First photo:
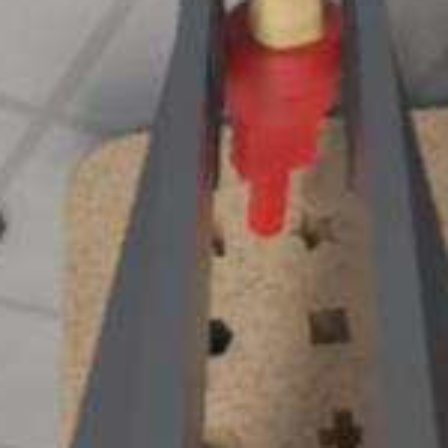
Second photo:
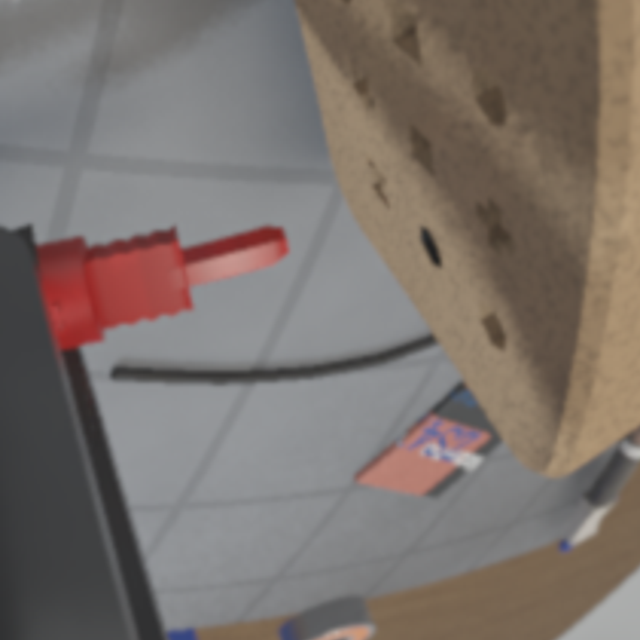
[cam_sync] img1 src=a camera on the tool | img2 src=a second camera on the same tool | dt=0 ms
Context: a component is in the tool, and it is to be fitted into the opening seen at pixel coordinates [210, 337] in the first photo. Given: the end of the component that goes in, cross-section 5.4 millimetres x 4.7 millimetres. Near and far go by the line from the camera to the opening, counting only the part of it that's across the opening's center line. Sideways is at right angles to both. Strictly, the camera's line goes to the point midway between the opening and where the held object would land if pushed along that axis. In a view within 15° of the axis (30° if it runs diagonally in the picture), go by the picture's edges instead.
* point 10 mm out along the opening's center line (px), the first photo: [207, 295]
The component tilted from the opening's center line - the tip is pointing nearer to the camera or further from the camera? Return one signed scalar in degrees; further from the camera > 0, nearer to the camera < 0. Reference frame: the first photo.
-6
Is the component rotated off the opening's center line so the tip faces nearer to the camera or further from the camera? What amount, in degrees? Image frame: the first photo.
6° nearer
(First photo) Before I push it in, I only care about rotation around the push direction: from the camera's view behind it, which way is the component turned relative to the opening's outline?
Counterclockwise
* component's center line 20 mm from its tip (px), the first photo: [276, 113]
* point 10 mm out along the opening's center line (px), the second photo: [359, 283]
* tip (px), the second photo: [285, 240]
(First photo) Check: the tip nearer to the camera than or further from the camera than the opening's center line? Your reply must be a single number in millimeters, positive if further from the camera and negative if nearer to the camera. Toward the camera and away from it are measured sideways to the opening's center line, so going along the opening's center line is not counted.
4.8
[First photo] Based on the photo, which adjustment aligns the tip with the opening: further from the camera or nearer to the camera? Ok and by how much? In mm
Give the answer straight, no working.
4.8 mm nearer
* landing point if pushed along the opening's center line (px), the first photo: [266, 302]
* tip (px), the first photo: [265, 229]
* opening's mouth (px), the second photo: [430, 247]
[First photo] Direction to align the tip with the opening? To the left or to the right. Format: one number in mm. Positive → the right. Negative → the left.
-7.8
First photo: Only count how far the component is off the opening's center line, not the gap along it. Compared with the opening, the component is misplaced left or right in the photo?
Right
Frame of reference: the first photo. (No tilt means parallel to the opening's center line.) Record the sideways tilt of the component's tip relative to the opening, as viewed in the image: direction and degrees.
Left, 5°
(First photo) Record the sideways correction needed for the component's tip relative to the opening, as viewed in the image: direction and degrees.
Right, 5°
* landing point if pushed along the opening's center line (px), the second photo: [409, 180]
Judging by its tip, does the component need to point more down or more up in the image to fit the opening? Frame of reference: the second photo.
up
